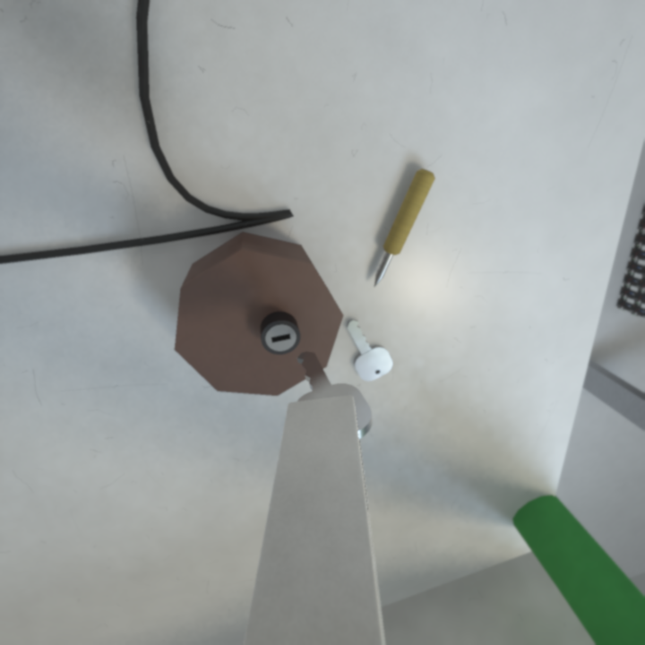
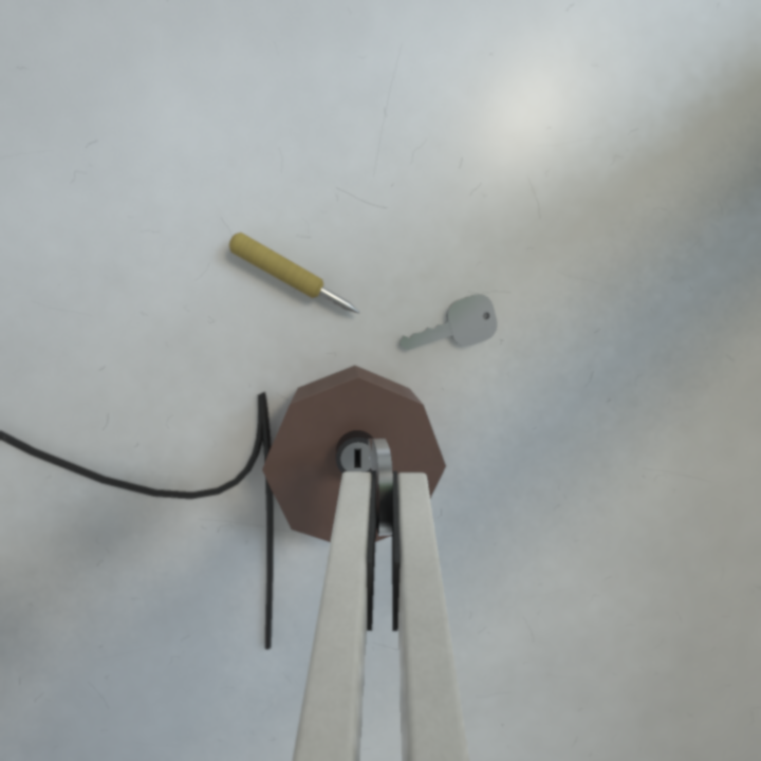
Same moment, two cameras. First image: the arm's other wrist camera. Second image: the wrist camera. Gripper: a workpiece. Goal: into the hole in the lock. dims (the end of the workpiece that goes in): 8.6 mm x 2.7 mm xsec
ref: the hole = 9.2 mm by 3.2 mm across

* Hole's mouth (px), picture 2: [357, 458]
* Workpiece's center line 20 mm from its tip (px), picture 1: [316, 379]
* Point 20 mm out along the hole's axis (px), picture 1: [285, 361]
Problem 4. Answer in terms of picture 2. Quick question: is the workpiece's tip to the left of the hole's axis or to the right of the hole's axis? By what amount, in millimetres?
6.5 mm right
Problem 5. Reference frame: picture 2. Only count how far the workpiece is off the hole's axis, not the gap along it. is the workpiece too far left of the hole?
no
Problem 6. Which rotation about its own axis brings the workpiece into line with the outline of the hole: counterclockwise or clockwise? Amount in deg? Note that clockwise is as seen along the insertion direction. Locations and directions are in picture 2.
1.8° clockwise
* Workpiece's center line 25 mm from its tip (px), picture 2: [376, 467]
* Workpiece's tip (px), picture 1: [304, 354]
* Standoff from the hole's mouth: 10.6 mm
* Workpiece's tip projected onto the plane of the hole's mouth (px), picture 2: [369, 438]
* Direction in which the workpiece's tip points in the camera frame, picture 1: [-0.29, -0.42, 0.86]
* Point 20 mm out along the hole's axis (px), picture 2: [360, 478]
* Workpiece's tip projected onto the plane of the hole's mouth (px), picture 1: [301, 342]
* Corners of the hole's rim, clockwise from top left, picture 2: [354, 448], [361, 448], [361, 468], [353, 468]
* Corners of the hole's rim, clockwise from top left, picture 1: [270, 337], [289, 333], [291, 339], [272, 342]
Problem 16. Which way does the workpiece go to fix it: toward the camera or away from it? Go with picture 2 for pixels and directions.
Away from the camera, 8.1 mm.
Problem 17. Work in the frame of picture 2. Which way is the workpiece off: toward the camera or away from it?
Toward the camera, 8.1 mm.
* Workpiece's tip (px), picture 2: [371, 447]
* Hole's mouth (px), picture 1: [281, 338]
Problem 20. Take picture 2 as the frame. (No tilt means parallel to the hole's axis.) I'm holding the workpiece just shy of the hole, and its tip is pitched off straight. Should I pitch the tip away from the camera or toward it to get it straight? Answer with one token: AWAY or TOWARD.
TOWARD
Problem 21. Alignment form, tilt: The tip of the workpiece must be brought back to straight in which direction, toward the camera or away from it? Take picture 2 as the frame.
The tip must be brought back 5.3° toward the camera.
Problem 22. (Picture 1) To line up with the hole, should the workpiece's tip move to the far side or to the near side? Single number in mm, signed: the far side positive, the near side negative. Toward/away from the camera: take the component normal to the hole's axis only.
-5.2
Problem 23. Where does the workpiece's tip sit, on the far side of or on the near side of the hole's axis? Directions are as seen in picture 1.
Far side
